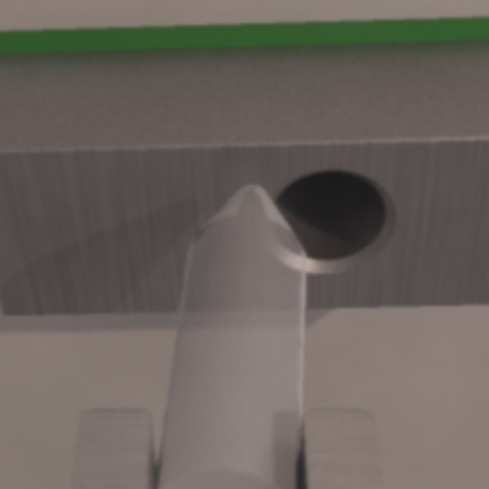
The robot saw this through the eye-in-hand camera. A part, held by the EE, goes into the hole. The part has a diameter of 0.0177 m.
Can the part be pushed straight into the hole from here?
Not yet. Tilt the part's tail end 4° right, pivoting on its tip. Shift the part 12 mm right and 14 mm to the far side. Then slide it straight in.
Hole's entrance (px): (328, 223)
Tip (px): (252, 195)
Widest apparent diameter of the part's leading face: 27 px
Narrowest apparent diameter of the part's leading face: 22 px
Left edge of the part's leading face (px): (238, 196)
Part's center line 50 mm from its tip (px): (231, 437)
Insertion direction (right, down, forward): [0.00, -0.70, 0.72]
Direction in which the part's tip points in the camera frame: [0.07, -0.69, 0.72]
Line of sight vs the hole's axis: 40°
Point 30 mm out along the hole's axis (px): (341, 348)
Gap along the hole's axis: 8 mm
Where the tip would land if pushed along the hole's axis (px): (251, 164)
